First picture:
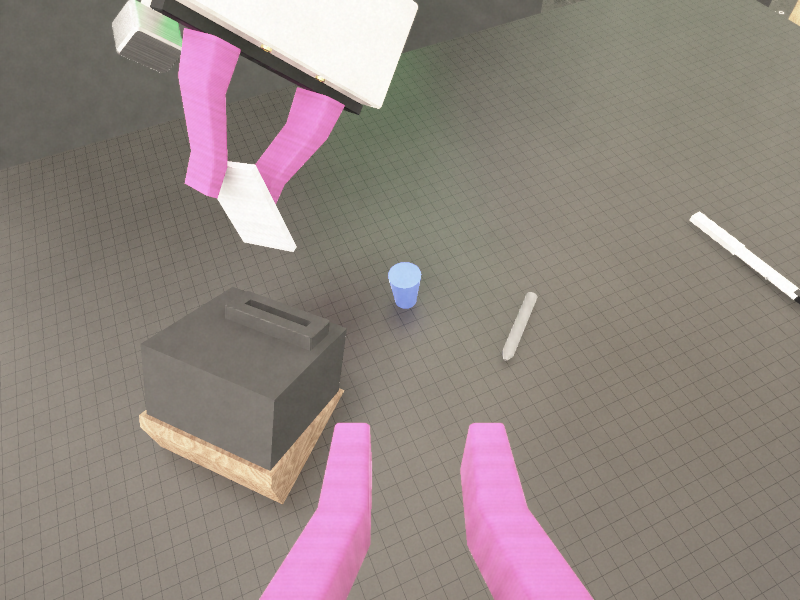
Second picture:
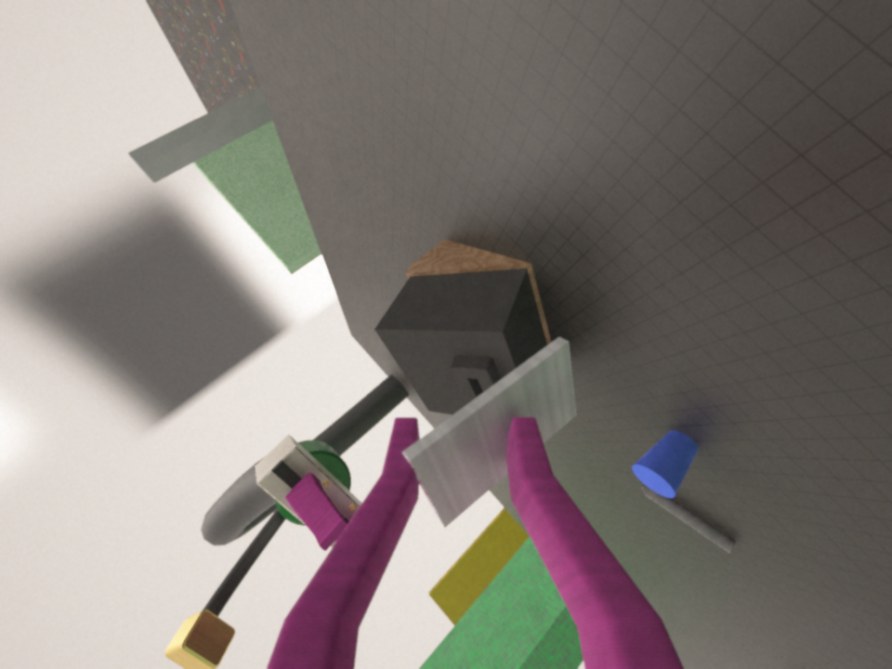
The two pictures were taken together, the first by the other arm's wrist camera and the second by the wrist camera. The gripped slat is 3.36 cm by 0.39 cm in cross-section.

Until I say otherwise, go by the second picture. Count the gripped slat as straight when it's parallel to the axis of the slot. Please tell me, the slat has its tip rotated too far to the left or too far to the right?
Too far to the right.
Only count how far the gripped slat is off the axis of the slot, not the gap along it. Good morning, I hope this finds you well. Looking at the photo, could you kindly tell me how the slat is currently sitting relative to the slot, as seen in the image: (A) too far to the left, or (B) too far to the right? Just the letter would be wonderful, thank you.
B
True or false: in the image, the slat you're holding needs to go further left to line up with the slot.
True
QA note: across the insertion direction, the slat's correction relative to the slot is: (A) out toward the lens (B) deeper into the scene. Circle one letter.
B
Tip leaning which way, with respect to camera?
Toward the camera.
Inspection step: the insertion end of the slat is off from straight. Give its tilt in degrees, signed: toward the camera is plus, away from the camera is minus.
4°
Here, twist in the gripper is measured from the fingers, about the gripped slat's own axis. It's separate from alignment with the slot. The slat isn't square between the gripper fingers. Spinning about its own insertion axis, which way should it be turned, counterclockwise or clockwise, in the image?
clockwise
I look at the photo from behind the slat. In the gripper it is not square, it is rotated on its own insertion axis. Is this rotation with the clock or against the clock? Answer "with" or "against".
against
